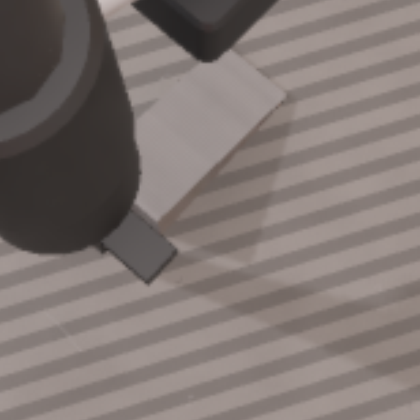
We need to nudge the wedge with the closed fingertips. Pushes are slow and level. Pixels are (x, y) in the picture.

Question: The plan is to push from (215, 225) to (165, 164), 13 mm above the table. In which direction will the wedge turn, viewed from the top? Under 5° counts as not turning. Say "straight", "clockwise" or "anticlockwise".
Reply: clockwise
